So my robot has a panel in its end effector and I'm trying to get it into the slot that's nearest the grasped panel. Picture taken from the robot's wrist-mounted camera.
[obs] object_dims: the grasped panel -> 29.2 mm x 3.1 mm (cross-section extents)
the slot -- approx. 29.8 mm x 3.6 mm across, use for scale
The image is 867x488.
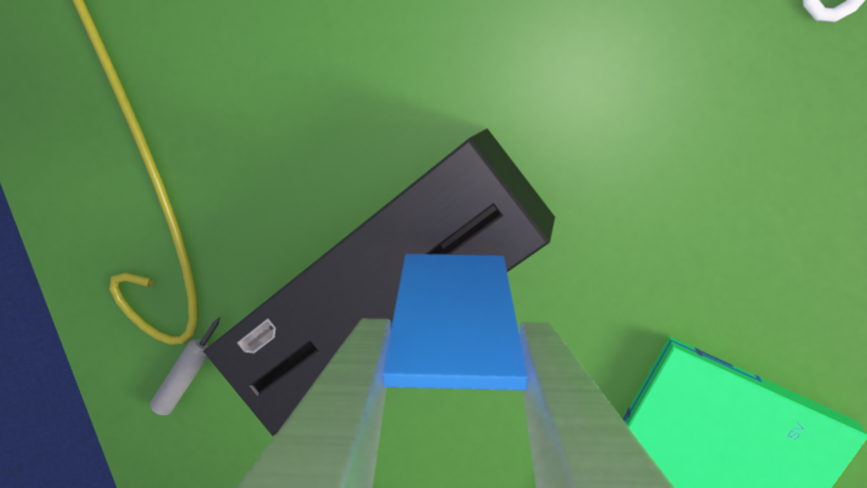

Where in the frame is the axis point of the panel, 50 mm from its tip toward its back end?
[454, 340]

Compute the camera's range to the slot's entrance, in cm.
20.2 cm

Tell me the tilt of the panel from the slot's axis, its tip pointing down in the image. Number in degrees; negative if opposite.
-6.0

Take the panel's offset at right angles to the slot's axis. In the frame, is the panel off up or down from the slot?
down

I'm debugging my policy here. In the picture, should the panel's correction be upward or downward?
Upward

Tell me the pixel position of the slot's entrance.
[458, 238]

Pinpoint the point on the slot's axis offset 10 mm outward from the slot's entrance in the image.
[452, 246]

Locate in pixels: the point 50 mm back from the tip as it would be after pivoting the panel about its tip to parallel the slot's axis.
[413, 317]

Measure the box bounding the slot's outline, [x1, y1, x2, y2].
[419, 205, 500, 270]

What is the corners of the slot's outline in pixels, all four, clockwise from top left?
[419, 261], [493, 205], [500, 215], [426, 270]

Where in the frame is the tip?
[454, 259]

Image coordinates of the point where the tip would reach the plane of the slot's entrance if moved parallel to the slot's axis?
[459, 252]

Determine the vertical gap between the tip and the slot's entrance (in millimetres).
8.2 mm

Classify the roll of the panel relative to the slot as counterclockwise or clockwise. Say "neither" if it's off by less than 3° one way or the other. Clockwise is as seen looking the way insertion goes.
Clockwise

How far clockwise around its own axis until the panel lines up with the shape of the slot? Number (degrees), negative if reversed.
-40.3
